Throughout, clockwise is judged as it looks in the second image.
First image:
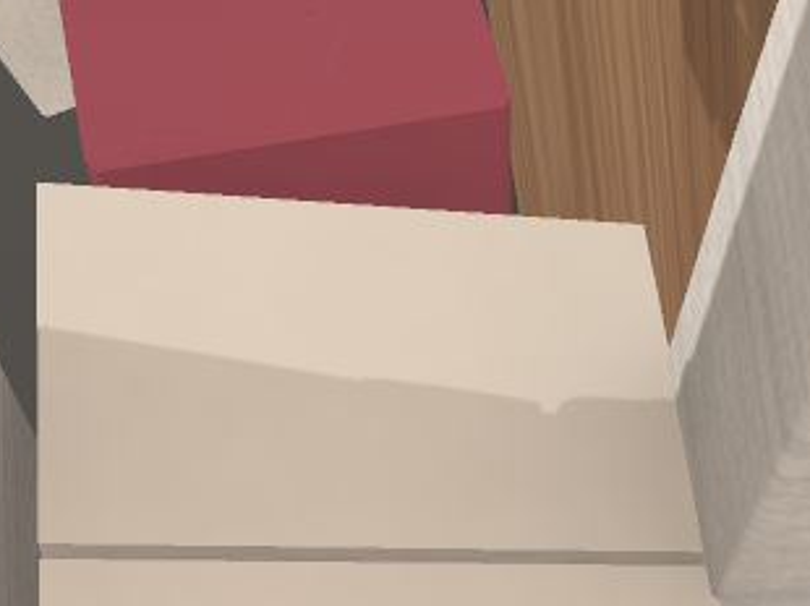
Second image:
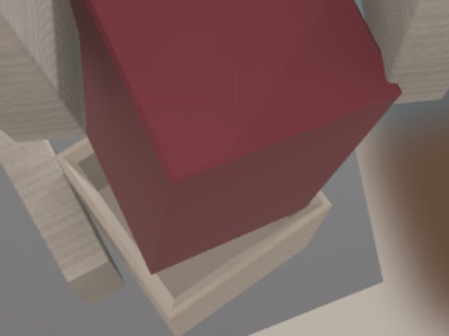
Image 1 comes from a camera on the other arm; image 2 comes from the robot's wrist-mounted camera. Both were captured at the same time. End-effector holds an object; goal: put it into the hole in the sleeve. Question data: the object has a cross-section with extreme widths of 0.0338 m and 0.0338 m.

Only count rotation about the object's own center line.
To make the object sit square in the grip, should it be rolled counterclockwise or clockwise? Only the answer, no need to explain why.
Clockwise
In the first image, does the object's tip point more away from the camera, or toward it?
Toward
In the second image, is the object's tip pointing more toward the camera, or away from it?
Away
